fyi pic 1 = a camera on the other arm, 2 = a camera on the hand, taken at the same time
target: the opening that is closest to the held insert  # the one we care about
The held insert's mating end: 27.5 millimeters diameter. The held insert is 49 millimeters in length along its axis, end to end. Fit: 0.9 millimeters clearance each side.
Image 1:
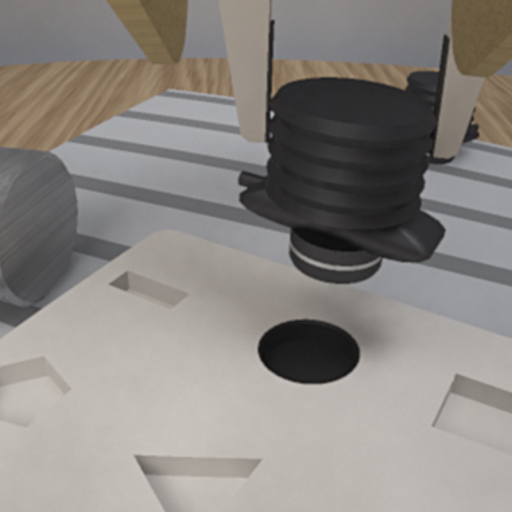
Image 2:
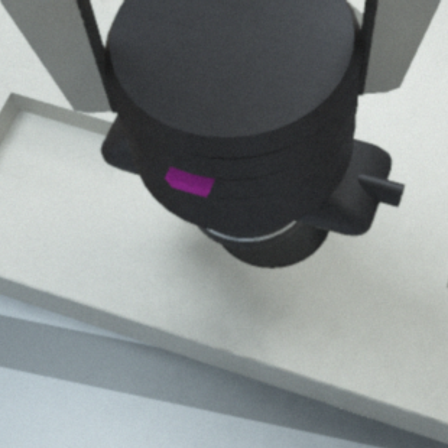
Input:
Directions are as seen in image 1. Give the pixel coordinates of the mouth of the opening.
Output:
(309, 349)

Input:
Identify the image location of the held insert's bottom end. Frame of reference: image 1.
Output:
(335, 258)

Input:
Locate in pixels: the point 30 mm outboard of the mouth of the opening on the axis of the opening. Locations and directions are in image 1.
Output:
(316, 265)

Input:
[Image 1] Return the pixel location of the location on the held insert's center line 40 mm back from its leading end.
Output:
(351, 130)

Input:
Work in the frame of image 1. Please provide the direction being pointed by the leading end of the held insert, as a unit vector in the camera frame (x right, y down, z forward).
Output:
[-0.07, 0.82, 0.56]

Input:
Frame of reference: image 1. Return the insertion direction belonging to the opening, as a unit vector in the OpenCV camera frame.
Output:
[-0.05, 0.83, 0.55]

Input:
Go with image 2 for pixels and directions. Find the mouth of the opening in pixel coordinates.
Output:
(271, 213)

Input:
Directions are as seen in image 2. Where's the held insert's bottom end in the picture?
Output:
(249, 197)

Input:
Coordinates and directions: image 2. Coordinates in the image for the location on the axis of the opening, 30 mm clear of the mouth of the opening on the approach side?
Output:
(270, 144)

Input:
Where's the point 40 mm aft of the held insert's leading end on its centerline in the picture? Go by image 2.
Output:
(235, 72)

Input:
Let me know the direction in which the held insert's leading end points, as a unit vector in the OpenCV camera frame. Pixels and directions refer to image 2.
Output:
[0.03, 0.36, 0.93]

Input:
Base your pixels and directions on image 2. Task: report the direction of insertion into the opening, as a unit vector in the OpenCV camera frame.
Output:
[0.00, 0.35, 0.94]

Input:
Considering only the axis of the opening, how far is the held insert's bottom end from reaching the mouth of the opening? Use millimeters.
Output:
26 mm

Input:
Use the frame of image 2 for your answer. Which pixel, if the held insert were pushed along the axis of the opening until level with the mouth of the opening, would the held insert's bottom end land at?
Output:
(253, 252)

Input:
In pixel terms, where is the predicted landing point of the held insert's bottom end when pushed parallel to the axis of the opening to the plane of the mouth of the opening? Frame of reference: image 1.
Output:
(327, 329)

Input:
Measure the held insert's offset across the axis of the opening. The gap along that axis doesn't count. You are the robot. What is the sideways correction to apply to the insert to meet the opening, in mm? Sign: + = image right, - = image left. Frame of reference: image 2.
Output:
+5 mm

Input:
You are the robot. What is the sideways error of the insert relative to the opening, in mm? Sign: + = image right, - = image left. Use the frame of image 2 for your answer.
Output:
-5 mm

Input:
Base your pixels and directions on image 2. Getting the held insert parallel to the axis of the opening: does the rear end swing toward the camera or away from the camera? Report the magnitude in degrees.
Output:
toward, 1°

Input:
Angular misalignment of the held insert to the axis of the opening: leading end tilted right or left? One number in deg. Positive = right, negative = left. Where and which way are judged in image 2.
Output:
1

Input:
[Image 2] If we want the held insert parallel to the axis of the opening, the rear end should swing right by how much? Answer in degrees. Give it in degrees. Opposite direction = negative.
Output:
1

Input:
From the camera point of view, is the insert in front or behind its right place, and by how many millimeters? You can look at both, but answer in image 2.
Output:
In front, 11 mm
